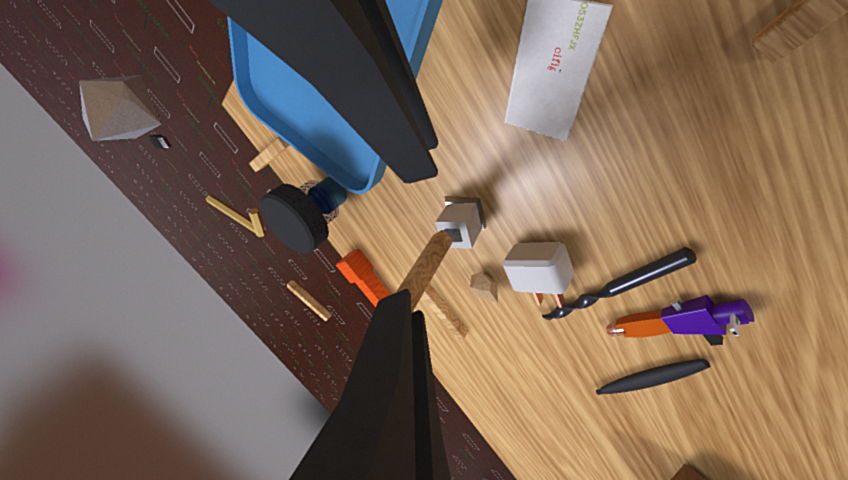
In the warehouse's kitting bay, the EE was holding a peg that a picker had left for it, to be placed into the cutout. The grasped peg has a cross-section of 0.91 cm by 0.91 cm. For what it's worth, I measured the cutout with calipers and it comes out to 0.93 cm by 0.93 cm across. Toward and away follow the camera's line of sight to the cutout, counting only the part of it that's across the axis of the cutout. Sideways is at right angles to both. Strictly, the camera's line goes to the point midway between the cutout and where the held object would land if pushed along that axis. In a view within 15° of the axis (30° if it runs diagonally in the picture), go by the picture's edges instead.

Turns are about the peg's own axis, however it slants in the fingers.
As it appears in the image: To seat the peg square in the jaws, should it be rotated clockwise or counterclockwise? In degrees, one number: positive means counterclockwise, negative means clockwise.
-19
